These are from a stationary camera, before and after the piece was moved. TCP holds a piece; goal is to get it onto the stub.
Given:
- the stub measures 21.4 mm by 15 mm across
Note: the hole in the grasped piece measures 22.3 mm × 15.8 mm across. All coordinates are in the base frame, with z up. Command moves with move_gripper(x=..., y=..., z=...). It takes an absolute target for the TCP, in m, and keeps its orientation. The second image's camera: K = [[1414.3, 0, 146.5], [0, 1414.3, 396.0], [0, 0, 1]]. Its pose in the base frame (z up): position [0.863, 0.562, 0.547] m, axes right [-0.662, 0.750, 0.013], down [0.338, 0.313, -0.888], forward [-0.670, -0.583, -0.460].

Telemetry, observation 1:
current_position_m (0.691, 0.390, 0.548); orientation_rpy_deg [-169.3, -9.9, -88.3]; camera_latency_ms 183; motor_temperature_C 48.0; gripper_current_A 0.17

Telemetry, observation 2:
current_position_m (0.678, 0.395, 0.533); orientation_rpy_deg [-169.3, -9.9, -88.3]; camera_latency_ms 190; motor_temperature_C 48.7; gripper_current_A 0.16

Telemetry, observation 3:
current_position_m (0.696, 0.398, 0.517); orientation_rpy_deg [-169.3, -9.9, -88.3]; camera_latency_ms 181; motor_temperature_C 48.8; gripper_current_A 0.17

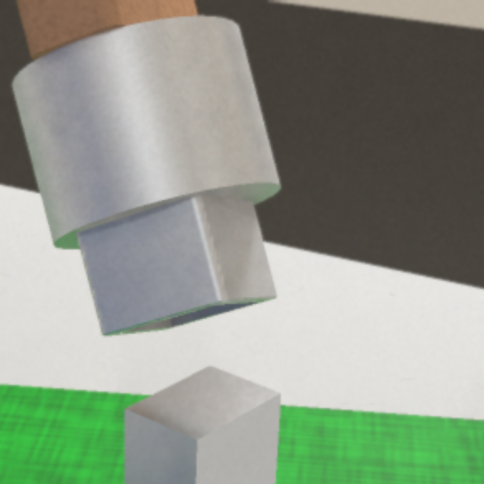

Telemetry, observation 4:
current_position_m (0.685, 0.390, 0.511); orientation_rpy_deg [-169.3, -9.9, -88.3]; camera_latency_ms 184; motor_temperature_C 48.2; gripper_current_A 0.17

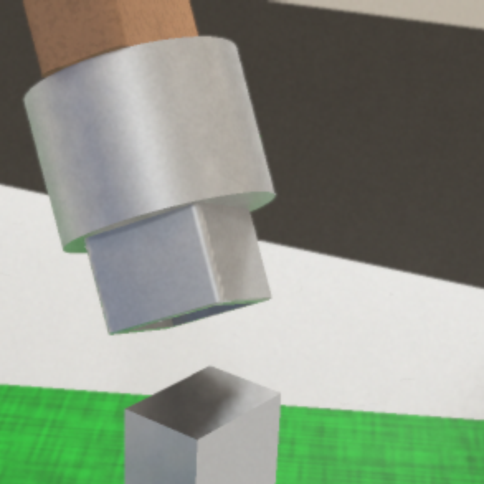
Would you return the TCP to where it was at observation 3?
move_gripper(x=0.696, y=0.398, z=0.517)
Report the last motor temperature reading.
48.2 C
